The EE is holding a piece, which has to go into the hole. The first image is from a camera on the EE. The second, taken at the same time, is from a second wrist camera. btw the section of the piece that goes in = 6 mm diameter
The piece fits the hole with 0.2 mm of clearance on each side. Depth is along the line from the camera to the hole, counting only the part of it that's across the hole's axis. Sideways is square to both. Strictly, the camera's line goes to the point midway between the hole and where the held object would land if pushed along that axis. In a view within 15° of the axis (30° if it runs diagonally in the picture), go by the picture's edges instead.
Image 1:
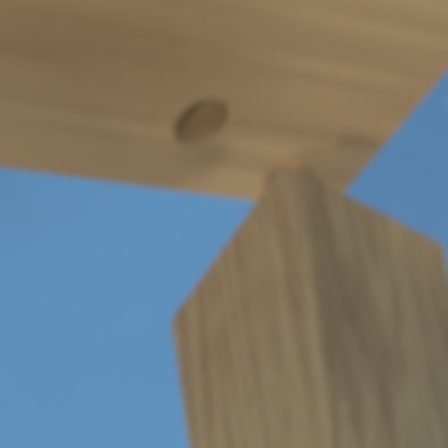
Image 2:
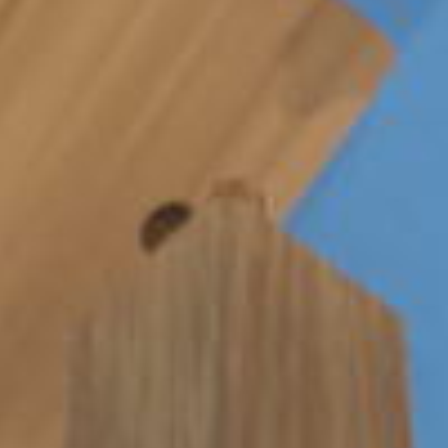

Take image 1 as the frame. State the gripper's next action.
Tilt the piece's back end 6° right and 20° away from the camera, pivoting on its tip. Move the piece 6.5 mm left and 4.7 mm towards the camera. Then slide it straight in.
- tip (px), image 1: (286, 182)
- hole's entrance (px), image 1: (200, 122)
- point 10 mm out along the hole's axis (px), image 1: (226, 195)
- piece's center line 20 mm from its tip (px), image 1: (306, 300)
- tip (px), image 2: (232, 199)
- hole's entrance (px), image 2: (171, 231)
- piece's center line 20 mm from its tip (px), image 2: (234, 344)
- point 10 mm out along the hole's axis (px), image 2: (203, 279)
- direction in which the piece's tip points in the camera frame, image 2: [0.01, -0.71, 0.71]
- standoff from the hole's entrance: 8.9 mm
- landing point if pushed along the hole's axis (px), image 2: (202, 160)
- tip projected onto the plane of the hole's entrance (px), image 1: (263, 119)
